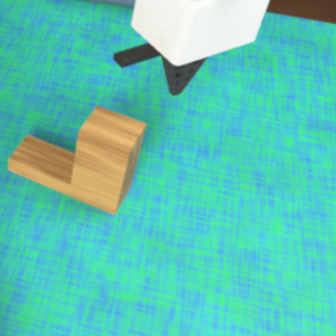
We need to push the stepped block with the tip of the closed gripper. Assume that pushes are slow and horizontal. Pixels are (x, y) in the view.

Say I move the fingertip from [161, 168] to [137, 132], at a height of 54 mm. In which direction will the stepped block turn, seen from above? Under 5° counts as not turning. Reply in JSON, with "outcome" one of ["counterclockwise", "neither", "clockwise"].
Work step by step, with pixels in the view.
In the view, it goes mostly up.
The center of mass is at [93, 162]. Projected to the push's height, it's at [98, 135].
The push's line passes right of the center of mass.
Pushing up, right of the center of mass, turns it counterclockwise.
Answer: {"outcome": "counterclockwise"}
